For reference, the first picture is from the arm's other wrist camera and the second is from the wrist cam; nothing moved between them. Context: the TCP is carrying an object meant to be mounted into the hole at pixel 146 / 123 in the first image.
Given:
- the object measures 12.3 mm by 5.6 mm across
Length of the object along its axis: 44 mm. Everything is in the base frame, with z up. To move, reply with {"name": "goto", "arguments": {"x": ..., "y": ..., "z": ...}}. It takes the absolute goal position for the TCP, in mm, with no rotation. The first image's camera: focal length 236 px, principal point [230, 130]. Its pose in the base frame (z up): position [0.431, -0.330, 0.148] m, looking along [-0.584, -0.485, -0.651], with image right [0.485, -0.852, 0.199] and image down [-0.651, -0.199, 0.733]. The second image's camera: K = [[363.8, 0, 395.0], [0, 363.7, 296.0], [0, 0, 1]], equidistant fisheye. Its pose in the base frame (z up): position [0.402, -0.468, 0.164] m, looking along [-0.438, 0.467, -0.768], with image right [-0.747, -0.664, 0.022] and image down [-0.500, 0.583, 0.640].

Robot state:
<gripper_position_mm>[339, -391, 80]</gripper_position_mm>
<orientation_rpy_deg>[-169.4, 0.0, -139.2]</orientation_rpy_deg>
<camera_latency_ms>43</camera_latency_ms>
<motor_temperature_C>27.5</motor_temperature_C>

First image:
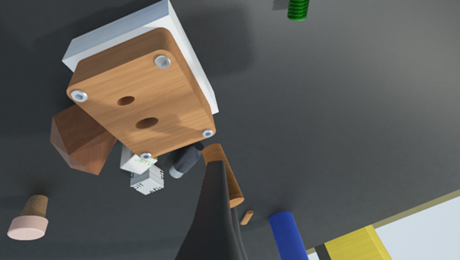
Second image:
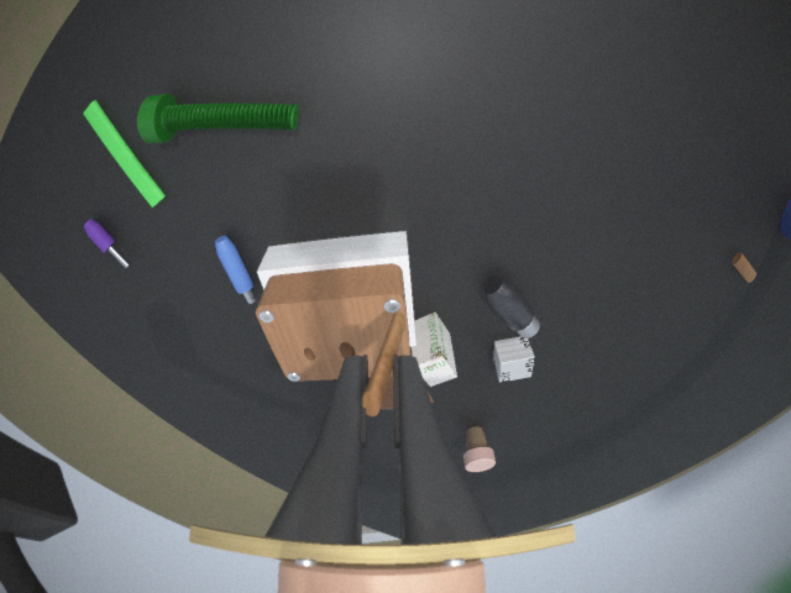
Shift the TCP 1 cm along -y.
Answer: {"name": "goto", "arguments": {"x": 339, "y": -401, "z": 80}}
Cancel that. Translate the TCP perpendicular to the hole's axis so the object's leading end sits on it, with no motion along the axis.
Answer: {"name": "goto", "arguments": {"x": 337, "y": -352, "z": 80}}
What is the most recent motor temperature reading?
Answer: 27.5 C
